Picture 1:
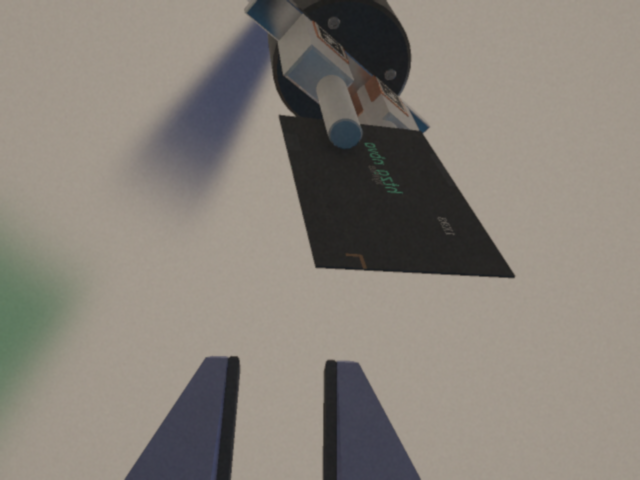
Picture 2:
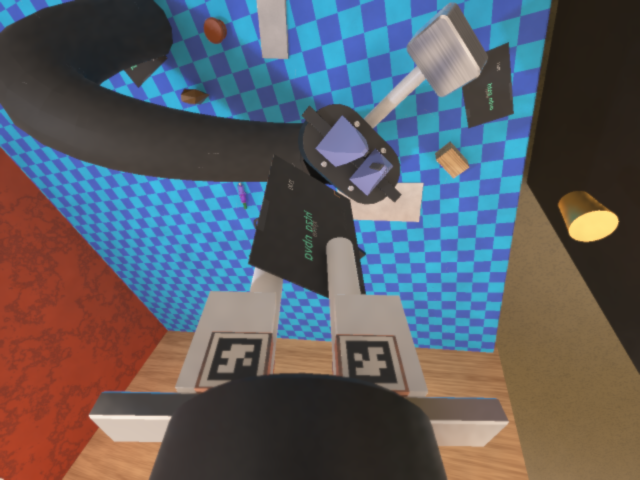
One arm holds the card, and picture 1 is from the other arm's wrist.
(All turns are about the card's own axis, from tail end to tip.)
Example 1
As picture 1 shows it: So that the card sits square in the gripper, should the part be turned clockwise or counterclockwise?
Clockwise
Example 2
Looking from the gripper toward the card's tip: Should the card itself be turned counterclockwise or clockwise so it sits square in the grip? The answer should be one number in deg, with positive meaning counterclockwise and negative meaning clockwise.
32
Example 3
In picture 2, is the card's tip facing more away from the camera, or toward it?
Away
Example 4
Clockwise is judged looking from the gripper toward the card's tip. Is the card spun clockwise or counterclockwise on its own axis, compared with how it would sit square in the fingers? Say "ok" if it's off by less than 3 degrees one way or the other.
Clockwise
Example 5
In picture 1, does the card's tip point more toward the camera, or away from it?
Toward
